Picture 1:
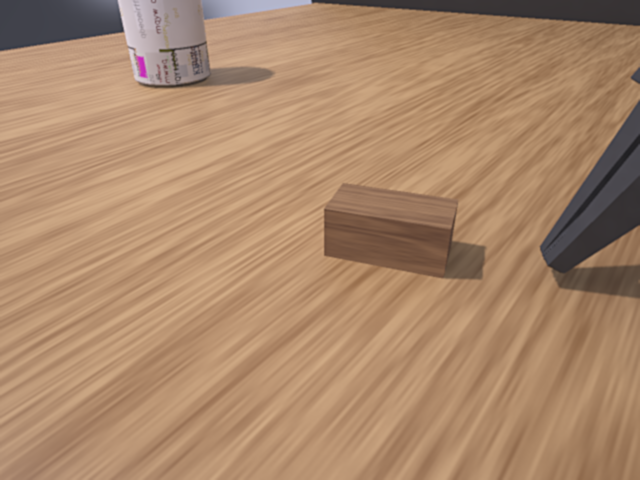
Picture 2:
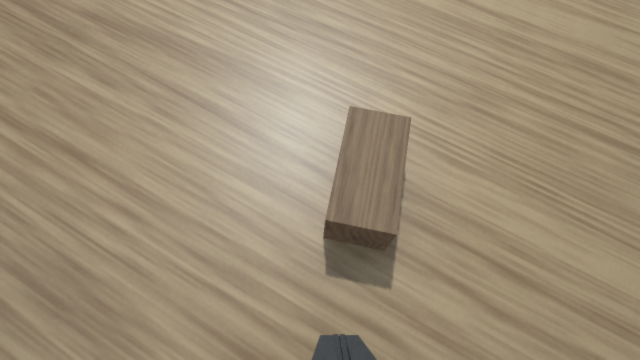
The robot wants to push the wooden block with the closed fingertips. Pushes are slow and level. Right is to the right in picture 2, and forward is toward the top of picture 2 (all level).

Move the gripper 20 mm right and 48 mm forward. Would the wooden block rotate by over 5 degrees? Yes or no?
Yes

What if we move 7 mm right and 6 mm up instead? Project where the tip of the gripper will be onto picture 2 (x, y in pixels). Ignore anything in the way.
(362, 343)

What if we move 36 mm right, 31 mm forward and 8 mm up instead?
(435, 250)
